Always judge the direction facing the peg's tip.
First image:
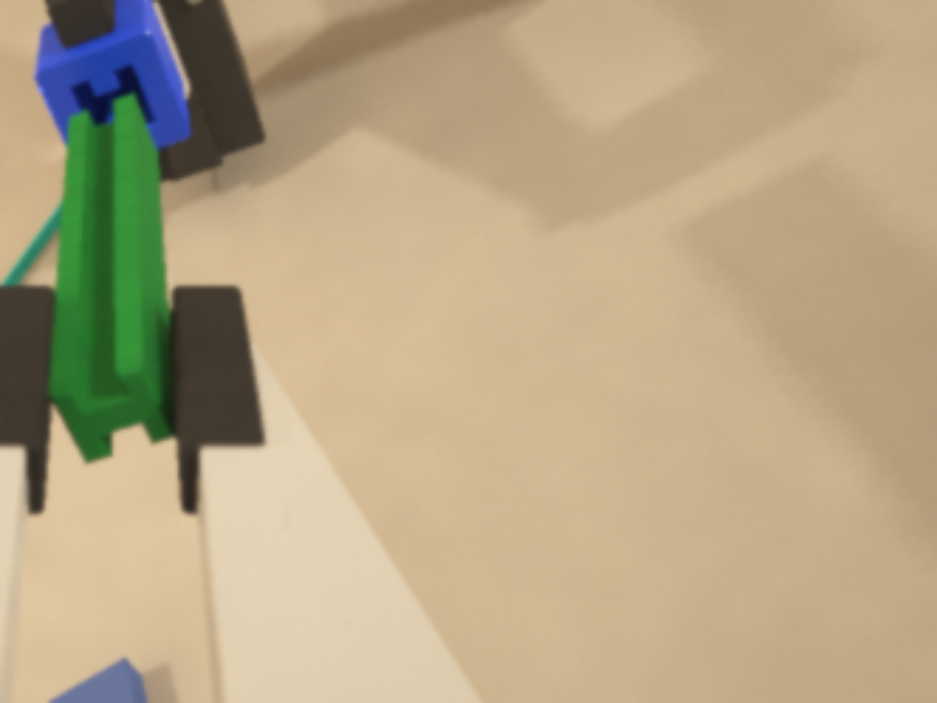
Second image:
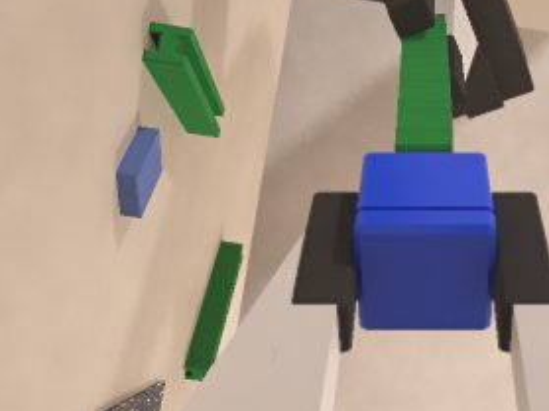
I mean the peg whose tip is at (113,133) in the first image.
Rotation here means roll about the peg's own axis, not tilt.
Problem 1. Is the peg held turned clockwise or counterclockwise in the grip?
clockwise

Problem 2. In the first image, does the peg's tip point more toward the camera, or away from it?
away

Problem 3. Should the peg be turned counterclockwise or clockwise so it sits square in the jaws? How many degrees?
counterclockwise, 22°
